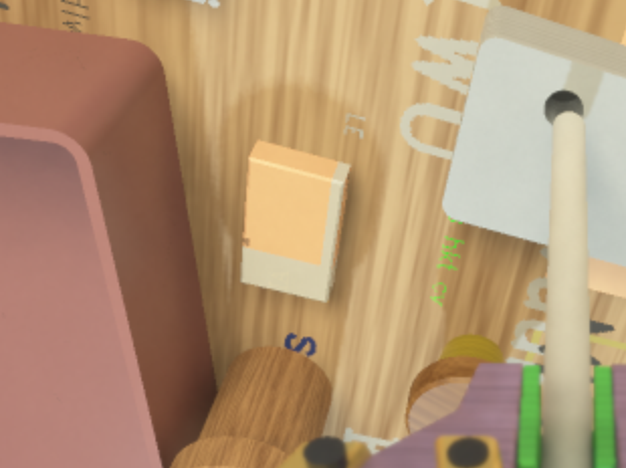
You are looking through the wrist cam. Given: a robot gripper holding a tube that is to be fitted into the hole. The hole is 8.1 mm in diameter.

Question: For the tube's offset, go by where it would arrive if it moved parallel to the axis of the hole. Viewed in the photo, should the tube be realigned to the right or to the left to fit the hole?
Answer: Left
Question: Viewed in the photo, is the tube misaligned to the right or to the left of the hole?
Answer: Right
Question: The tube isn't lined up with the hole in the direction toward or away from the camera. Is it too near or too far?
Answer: Too far
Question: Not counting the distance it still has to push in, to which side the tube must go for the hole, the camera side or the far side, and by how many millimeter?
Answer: To the camera side, 2.6 mm.
